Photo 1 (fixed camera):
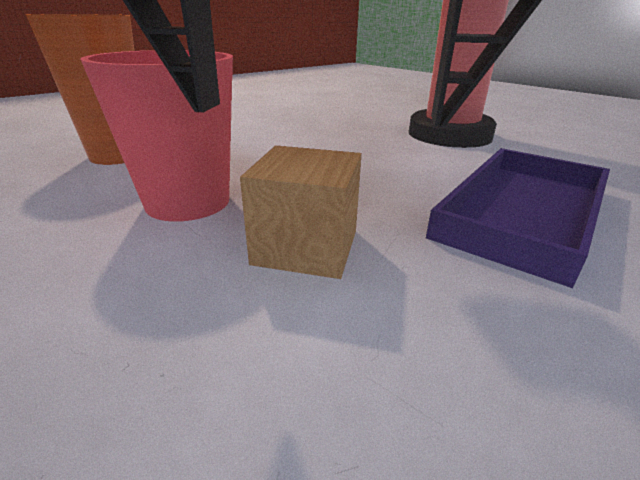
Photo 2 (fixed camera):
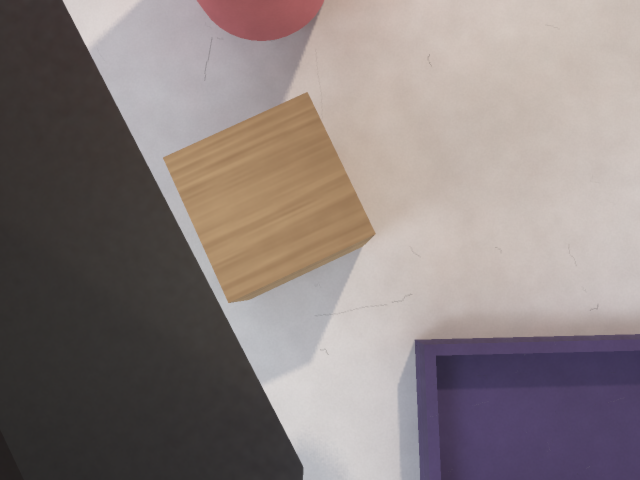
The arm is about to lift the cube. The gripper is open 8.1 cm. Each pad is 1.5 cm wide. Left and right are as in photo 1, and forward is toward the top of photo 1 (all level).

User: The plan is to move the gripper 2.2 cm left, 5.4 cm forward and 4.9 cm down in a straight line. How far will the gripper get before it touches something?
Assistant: About 5.5 cm
